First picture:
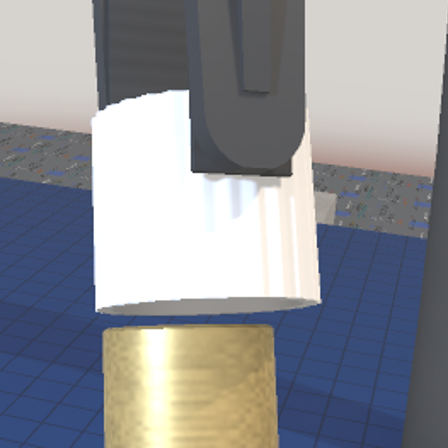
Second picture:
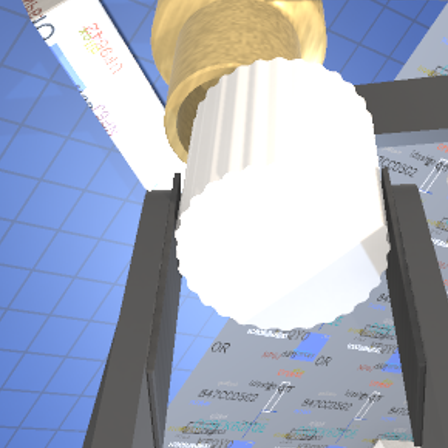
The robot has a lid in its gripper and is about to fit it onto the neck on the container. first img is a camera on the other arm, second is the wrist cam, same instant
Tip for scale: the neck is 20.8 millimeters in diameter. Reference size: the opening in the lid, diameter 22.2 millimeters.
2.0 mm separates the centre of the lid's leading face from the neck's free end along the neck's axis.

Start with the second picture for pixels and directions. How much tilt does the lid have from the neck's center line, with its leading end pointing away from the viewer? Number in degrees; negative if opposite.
0
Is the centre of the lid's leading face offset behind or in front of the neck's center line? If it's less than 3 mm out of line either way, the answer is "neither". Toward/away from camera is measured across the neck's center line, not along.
neither
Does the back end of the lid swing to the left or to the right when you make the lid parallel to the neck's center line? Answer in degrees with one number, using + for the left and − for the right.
-1
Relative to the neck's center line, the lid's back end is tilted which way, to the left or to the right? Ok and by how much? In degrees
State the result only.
left, 1°
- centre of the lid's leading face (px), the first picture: (207, 307)
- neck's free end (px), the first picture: (187, 327)
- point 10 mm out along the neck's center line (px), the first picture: (185, 246)
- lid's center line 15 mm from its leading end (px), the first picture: (202, 180)
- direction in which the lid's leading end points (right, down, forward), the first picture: [0.03, 0.98, -0.19]
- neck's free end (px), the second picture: (234, 125)
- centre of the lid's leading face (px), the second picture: (283, 135)
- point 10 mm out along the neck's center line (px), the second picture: (232, 170)
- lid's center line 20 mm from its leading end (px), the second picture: (281, 235)
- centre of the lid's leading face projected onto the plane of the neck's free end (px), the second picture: (282, 126)
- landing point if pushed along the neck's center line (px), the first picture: (208, 325)
